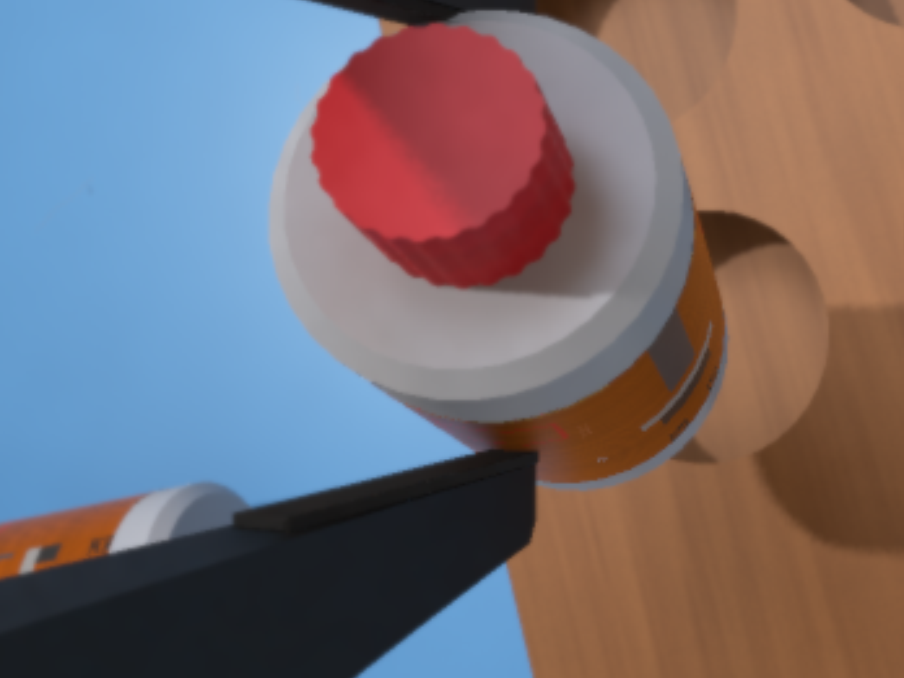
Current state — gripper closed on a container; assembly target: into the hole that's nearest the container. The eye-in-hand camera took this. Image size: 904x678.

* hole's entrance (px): (704, 335)
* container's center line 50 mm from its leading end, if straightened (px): (359, 319)
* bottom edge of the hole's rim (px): (682, 461)
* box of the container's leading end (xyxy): [462, 232, 711, 474]
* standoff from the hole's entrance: 43.7 mm
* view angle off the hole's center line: 17°
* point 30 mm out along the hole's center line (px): (636, 321)
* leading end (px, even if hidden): (587, 350)
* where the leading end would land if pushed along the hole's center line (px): (697, 364)
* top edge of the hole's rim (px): (726, 211)
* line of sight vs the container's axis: 17°
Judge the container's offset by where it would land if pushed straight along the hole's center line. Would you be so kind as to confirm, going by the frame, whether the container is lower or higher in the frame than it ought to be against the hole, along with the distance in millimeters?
Lower, 4.5 mm
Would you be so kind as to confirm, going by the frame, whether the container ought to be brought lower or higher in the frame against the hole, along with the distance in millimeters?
Higher, 4.5 mm
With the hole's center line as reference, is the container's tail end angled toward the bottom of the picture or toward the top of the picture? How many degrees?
up, 12°
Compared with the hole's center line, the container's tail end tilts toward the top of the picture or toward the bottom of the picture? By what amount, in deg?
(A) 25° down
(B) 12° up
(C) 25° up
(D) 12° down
B
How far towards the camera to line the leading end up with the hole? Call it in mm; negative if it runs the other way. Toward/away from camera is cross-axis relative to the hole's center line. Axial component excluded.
0.3
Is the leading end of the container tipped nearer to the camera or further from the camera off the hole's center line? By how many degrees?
further, 10°
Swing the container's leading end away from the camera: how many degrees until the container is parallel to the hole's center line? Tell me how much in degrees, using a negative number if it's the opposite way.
-10
